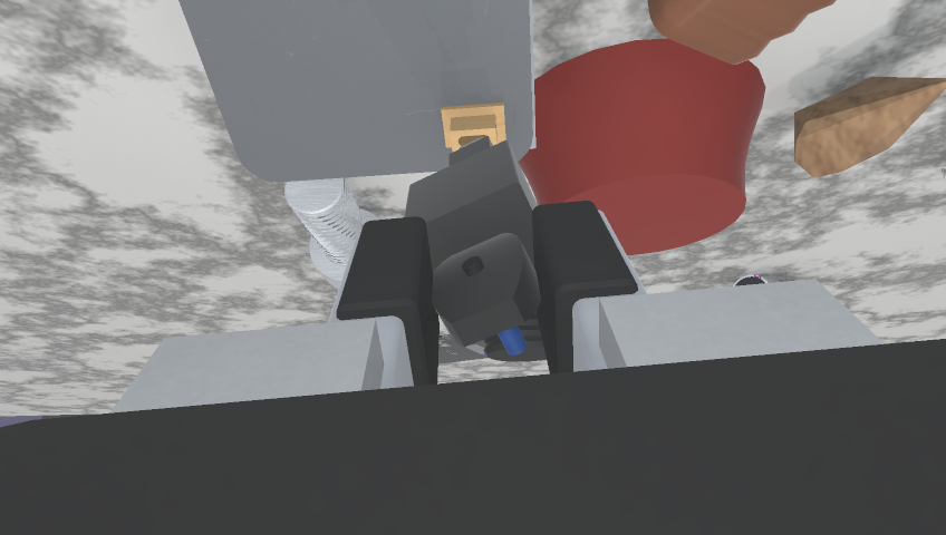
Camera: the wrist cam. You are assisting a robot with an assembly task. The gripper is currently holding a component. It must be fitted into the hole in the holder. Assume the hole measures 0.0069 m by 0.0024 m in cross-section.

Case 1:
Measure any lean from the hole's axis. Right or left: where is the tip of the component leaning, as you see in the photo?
left
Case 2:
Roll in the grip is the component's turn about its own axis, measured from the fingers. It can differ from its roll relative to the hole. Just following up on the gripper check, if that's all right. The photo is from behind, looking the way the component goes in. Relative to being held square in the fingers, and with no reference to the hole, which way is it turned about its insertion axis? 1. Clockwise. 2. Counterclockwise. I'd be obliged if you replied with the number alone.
2
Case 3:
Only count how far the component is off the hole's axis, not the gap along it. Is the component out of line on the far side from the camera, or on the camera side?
On the camera side, 1 mm.
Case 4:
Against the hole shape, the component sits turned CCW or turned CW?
CCW
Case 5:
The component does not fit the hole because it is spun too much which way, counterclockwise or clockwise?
counterclockwise
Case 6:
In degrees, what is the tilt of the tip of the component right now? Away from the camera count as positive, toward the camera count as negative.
+13°
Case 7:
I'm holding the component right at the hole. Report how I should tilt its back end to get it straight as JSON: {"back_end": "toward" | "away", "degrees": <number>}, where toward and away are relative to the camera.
{"back_end": "away", "degrees": 13}
